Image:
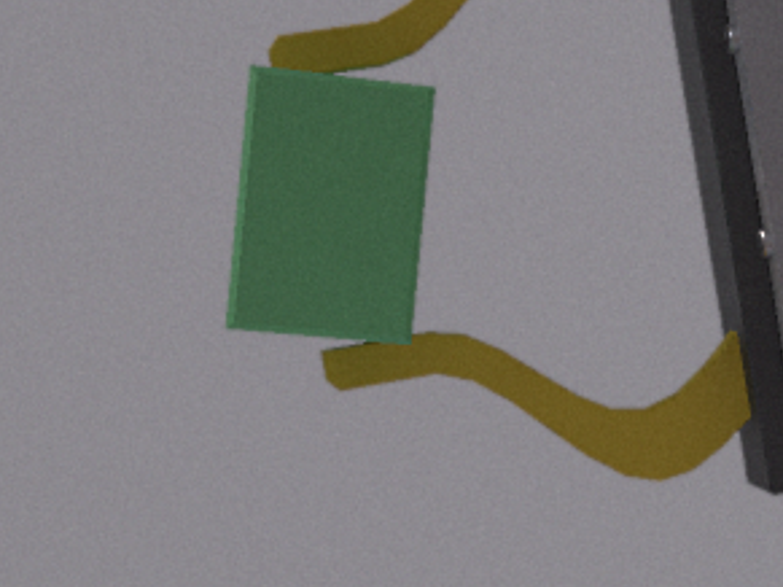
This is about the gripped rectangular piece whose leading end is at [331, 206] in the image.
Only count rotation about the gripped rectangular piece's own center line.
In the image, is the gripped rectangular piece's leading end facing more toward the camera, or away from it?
toward
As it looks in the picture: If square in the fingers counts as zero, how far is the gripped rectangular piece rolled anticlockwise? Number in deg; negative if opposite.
-15
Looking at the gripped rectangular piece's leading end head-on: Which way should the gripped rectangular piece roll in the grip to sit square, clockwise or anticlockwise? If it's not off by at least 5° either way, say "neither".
anticlockwise
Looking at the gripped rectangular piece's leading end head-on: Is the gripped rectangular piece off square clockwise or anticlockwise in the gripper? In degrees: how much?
15° clockwise
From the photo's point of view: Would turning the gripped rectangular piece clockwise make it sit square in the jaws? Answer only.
no
